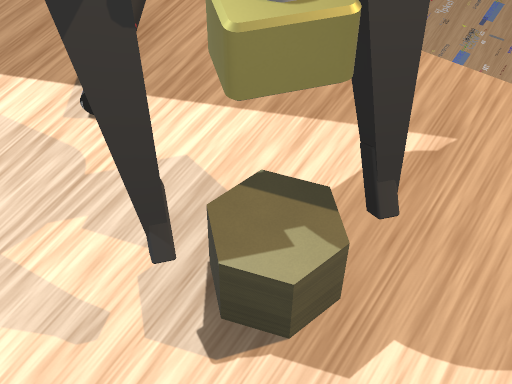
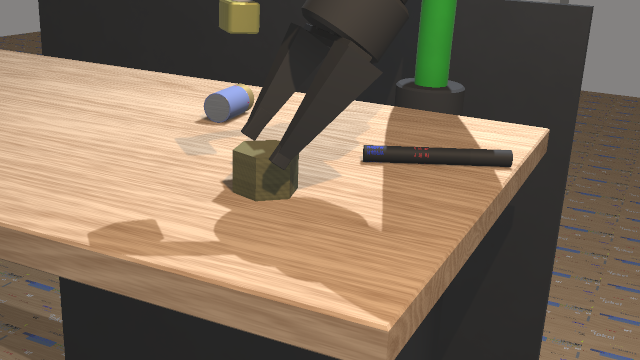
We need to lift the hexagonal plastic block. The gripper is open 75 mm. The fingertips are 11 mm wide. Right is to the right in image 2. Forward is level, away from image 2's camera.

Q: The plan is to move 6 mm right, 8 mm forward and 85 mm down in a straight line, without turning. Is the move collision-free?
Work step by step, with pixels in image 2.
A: Path of the gripper's tip: (261, 149) to (267, 241)
Height above the table: 35 mm to -49 mm
After 33 mm, a finger hits the table at (256, 175).
Answer: No
